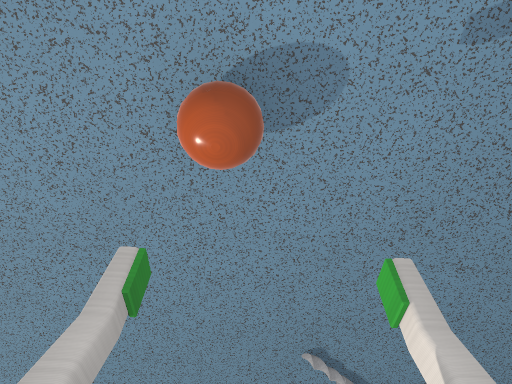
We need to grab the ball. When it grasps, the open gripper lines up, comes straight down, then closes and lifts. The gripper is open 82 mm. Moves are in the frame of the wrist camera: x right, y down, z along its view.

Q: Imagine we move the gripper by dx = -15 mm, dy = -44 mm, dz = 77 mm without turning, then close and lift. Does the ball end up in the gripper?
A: No.
